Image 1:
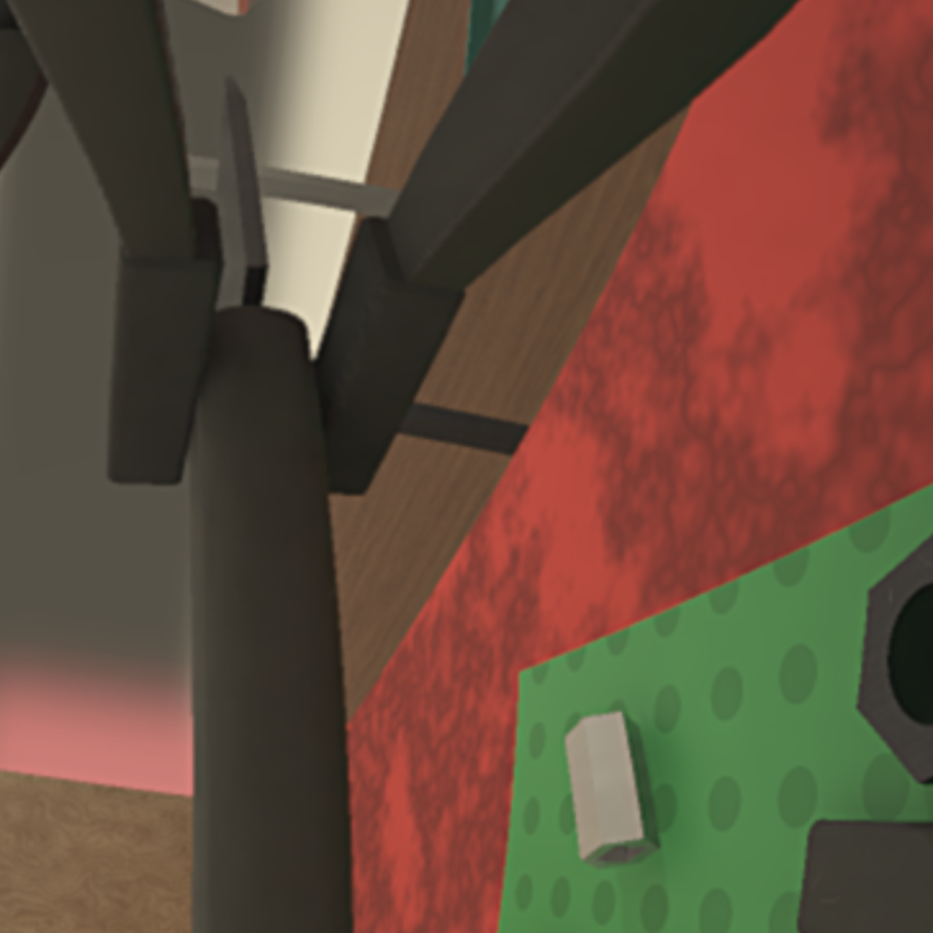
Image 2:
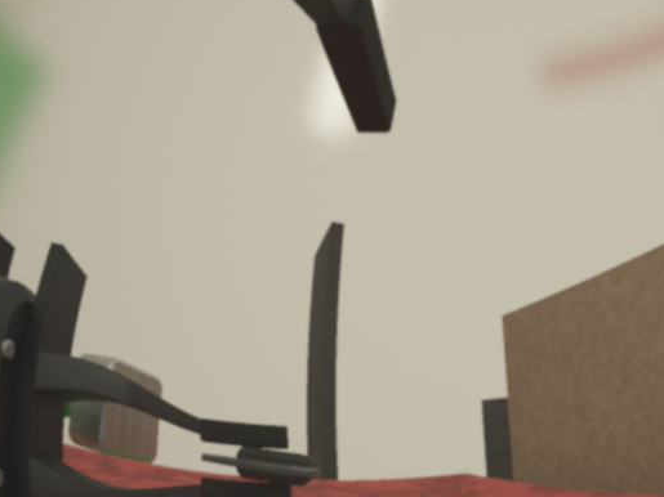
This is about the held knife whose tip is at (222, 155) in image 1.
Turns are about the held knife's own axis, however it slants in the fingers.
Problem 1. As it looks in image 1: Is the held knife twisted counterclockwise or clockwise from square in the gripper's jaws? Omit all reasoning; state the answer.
Counterclockwise

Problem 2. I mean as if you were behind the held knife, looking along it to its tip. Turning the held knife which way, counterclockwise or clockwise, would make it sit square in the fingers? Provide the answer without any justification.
Clockwise

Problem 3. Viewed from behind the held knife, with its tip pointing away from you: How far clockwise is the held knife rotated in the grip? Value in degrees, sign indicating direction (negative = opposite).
-4

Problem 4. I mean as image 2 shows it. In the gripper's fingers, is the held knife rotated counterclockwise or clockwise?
Clockwise
